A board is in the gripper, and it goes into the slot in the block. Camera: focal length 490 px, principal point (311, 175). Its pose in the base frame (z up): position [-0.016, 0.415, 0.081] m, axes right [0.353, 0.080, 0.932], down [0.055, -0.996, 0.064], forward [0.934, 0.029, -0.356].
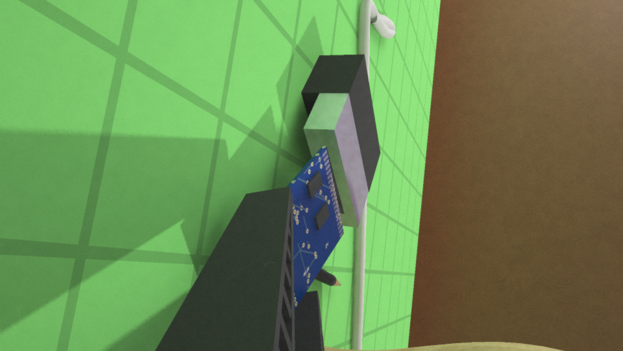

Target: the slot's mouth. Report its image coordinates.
(333, 182)
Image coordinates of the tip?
(333, 191)
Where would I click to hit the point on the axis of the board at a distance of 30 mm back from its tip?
(299, 237)
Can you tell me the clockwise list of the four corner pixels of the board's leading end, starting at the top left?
(322, 146), (326, 146), (344, 232), (340, 232)
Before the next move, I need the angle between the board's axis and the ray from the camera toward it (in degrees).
42.6°
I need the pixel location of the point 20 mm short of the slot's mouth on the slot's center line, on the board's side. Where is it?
(320, 218)
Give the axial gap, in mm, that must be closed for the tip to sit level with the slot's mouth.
12.5 mm
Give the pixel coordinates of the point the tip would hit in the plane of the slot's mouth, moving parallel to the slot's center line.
(341, 169)
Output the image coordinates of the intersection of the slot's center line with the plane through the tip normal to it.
(325, 204)
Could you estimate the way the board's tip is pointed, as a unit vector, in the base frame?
[0.81, 0.57, 0.11]
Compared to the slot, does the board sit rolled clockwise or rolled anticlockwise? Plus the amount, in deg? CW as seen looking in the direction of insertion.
Anticlockwise, 4.6°
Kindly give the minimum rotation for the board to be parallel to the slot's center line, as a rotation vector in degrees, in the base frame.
[-5, 4, 14]
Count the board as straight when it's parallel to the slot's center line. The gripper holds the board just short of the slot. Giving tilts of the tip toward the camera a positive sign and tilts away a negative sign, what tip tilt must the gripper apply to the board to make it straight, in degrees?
+10.3°
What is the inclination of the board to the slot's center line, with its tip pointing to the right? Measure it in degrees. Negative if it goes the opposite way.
+11.6
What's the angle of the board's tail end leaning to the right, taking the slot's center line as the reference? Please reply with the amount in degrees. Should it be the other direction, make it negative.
-11.6
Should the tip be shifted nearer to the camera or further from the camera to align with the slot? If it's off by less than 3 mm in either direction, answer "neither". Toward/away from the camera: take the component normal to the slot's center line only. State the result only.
Further
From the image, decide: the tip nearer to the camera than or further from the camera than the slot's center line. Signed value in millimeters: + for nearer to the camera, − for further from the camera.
+10.0
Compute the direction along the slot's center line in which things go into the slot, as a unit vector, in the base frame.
[0.65, 0.76, 0.00]
